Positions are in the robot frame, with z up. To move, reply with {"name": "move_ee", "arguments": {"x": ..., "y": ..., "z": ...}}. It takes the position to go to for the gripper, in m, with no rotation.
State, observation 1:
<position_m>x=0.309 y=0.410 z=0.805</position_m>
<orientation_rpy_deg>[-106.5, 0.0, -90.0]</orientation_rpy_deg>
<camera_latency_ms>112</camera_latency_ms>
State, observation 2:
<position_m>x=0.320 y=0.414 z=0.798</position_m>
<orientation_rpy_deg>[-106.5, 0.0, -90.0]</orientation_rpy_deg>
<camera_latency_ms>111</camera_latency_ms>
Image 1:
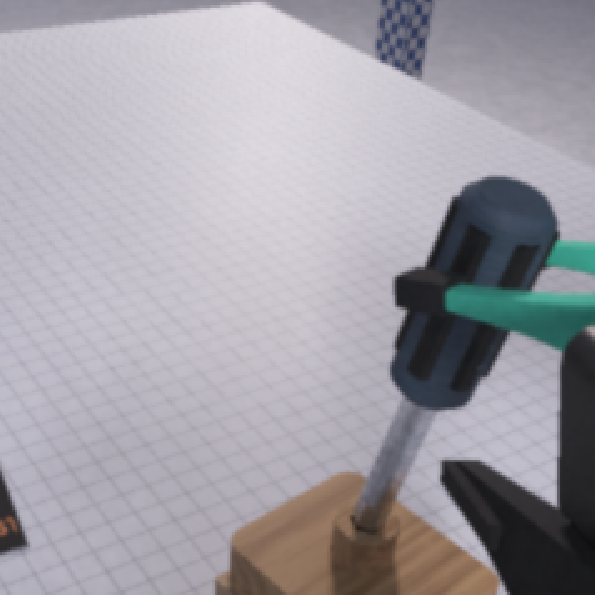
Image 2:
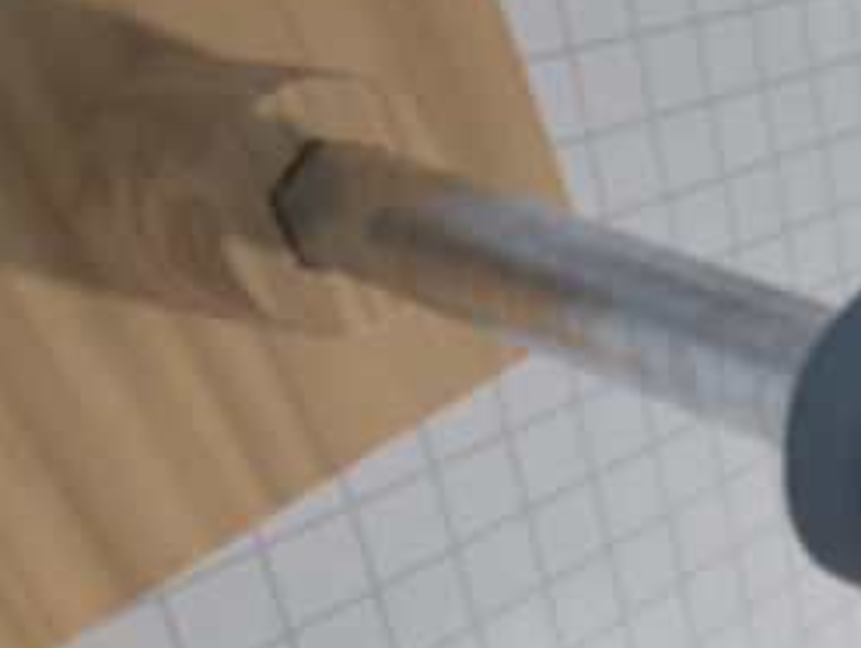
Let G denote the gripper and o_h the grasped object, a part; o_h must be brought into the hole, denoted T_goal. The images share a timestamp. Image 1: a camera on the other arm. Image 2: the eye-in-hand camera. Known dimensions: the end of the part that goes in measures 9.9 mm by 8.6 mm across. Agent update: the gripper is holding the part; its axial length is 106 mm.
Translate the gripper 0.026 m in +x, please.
{"name": "move_ee", "arguments": {"x": 0.346, "y": 0.414, "z": 0.798}}

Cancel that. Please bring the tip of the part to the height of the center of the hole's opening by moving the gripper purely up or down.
{"name": "move_ee", "arguments": {"x": 0.320, "y": 0.414, "z": 0.797}}

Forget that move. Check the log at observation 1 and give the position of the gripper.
x=0.309 y=0.410 z=0.805

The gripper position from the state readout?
x=0.320 y=0.414 z=0.798
